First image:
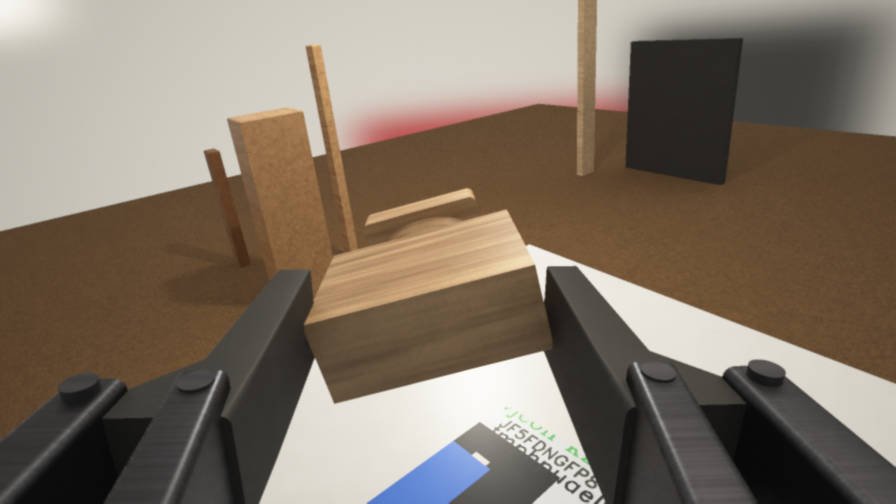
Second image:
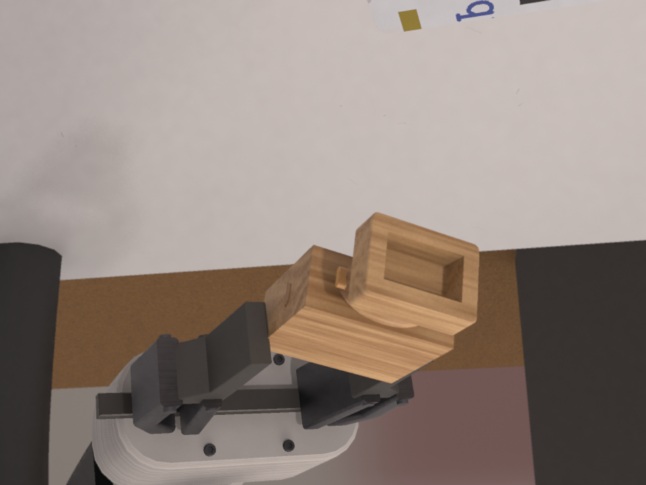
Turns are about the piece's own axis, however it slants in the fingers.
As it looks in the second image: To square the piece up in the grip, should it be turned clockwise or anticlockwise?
anticlockwise
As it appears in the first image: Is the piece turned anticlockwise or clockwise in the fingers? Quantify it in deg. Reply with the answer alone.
anticlockwise, 15°
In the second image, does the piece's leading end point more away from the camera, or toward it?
toward
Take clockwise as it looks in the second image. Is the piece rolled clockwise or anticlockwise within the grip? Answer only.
clockwise
